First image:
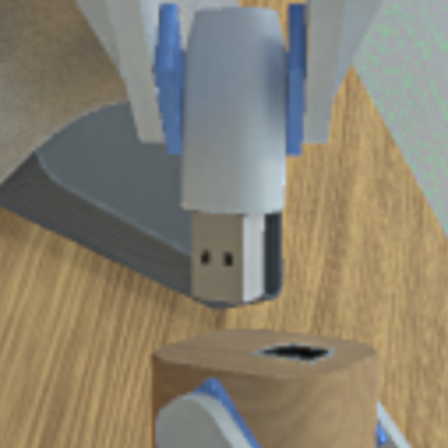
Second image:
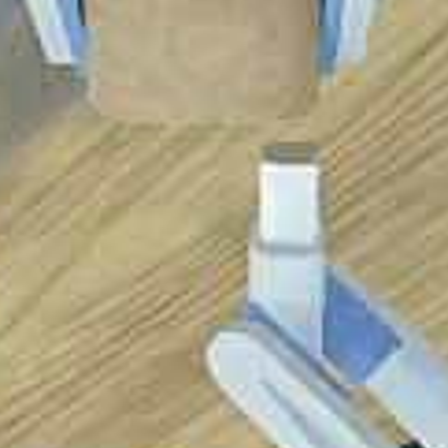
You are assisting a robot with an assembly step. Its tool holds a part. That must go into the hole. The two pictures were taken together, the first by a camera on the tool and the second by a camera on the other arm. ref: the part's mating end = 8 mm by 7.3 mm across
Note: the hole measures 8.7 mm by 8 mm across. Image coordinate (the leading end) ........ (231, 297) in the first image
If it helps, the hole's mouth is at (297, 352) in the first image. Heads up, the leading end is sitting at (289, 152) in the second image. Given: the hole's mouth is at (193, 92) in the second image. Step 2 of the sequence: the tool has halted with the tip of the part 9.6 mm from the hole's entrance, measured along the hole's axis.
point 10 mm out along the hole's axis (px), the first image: (298, 285)
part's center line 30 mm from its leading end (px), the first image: (234, 76)
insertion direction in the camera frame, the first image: [-0.01, 0.98, 0.21]
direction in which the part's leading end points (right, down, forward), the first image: [-0.02, 0.98, 0.21]
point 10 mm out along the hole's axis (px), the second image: (194, 165)
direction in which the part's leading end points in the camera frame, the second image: [0.00, -0.87, -0.49]
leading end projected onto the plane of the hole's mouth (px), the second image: (290, 83)
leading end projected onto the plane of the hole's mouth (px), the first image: (230, 365)

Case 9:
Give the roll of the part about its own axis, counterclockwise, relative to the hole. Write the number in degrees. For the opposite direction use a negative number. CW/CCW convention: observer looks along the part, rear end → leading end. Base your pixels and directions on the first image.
2

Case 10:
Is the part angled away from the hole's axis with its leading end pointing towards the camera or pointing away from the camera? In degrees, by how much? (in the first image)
0°

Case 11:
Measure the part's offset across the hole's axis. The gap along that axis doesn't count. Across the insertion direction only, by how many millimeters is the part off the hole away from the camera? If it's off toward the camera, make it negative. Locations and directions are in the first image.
-8.7 mm

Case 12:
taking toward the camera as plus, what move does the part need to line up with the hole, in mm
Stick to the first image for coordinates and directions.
-8.7 mm
